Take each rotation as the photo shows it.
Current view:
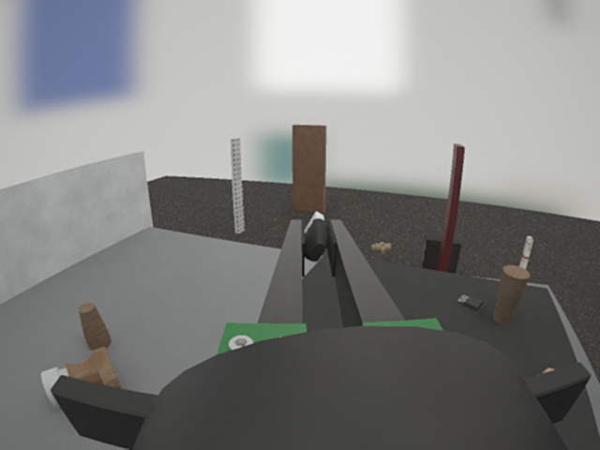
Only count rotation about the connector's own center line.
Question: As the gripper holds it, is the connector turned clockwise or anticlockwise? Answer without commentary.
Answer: Clockwise
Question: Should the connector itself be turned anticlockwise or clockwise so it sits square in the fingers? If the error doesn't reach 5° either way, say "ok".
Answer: Anticlockwise
